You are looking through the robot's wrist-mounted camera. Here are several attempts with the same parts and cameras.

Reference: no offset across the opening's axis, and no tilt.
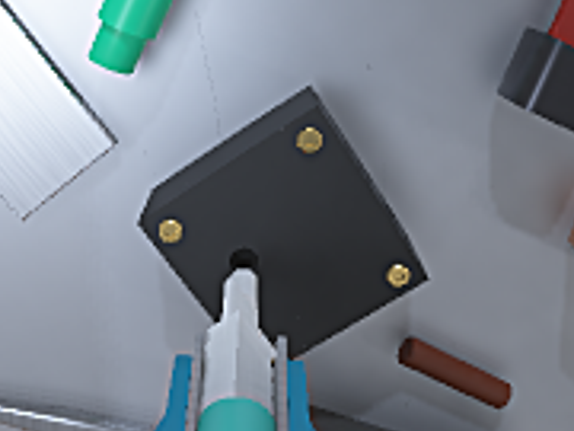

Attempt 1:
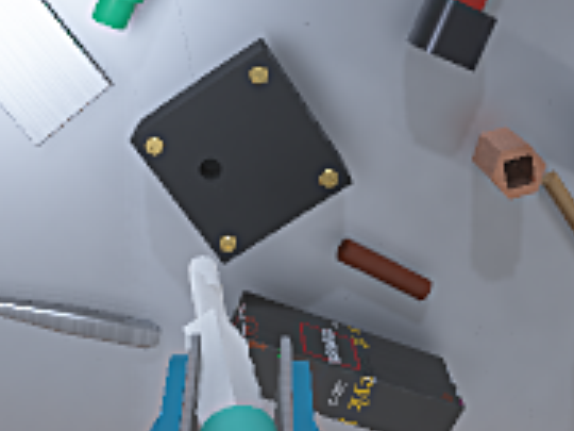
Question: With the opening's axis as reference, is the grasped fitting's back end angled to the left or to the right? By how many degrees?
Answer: 7.9° right

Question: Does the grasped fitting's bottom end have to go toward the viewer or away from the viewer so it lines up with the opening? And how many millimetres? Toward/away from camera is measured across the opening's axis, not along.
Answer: 0.2 mm away

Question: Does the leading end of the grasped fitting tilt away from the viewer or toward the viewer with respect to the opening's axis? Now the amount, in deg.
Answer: 3.1° toward

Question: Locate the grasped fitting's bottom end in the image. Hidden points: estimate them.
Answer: x=201, y=266

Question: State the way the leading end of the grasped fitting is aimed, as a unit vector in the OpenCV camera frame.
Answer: [-0.22, -0.51, 0.83]

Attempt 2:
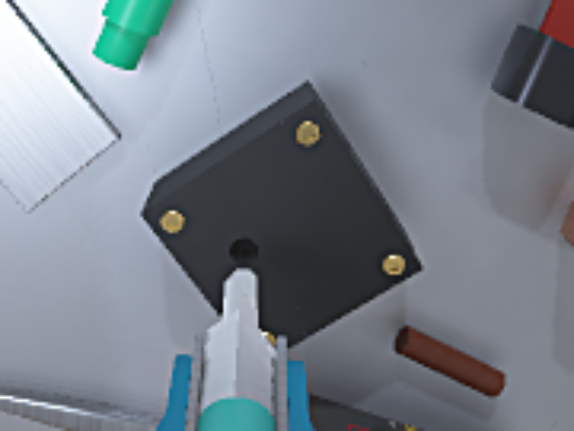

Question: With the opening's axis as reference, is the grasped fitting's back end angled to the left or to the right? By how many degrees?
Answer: 0.0°

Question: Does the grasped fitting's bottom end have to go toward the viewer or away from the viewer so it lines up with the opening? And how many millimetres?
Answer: 0.0 mm

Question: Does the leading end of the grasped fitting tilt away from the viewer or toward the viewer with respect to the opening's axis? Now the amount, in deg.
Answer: 0.0°

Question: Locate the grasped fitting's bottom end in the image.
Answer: x=243, y=279

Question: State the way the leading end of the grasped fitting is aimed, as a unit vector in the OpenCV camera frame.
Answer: [-0.06, -0.44, 0.90]

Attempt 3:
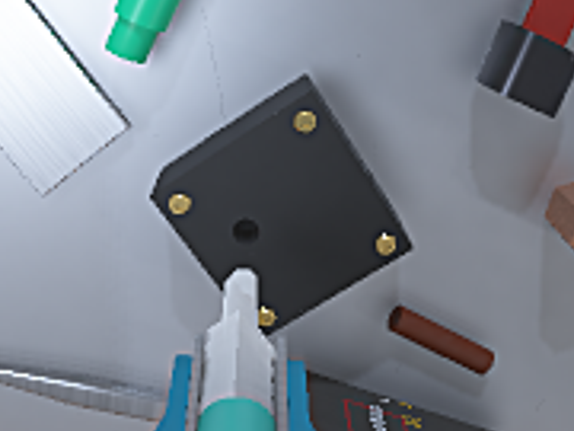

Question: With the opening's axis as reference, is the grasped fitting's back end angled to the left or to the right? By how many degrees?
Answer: 0.0°

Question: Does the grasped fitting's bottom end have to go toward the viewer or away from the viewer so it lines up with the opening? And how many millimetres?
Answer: 0.3 mm away

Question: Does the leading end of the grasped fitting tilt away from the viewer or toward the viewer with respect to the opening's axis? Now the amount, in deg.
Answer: 0.0°

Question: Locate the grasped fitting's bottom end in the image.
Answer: x=243, y=279

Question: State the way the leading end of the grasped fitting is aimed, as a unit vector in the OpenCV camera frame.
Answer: [-0.06, -0.44, 0.90]

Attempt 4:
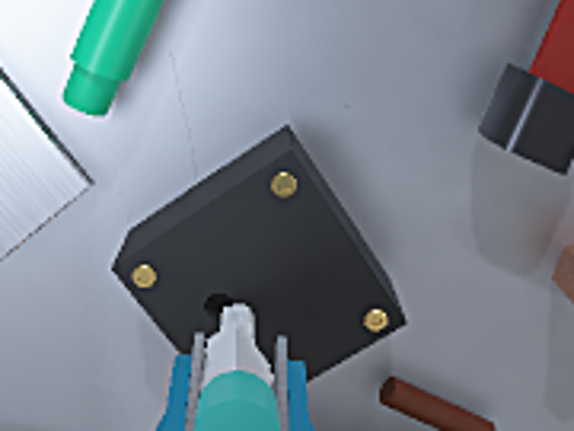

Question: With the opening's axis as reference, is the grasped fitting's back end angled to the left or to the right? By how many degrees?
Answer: 0.1° right

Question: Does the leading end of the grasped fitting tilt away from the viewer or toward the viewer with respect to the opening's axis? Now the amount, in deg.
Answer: 11.5° away

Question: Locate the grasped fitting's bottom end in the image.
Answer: x=239, y=316

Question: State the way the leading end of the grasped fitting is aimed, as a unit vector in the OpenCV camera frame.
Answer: [-0.09, -0.23, 0.97]

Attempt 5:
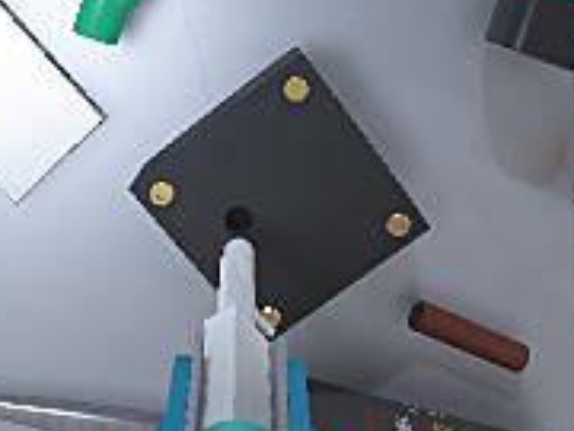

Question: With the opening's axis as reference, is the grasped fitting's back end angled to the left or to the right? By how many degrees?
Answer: 2.1° right

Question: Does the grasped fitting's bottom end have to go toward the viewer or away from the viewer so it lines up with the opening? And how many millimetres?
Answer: 2.7 mm toward

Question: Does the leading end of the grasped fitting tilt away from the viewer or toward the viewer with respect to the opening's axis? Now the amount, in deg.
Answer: 14.4° toward

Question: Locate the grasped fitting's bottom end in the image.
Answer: x=238, y=248

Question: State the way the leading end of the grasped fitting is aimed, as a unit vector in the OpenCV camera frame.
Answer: [-0.07, -0.61, 0.79]

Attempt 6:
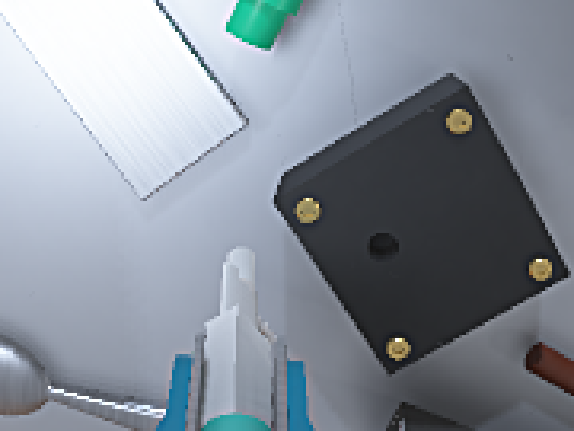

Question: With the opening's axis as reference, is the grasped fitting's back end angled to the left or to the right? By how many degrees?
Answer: 6.9° right

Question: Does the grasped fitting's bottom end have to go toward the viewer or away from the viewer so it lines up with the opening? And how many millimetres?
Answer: 4.0 mm toward

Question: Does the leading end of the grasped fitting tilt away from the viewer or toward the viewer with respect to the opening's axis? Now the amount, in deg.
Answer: 11.1° toward

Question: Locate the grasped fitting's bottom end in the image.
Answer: x=241, y=256

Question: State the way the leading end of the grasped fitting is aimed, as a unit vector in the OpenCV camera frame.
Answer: [-0.06, -0.56, 0.82]

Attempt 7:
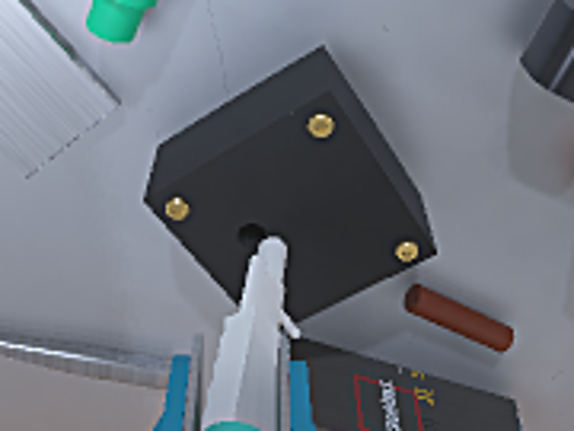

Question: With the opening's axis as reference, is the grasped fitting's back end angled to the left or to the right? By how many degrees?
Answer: 6.1° left

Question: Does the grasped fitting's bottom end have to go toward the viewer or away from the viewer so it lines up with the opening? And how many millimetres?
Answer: 5.2 mm away

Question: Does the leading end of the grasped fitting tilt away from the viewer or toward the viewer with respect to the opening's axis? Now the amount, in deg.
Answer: 1.6° away

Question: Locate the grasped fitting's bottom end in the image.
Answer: x=273, y=246

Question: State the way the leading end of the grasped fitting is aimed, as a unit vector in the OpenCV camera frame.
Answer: [0.07, -0.62, 0.79]
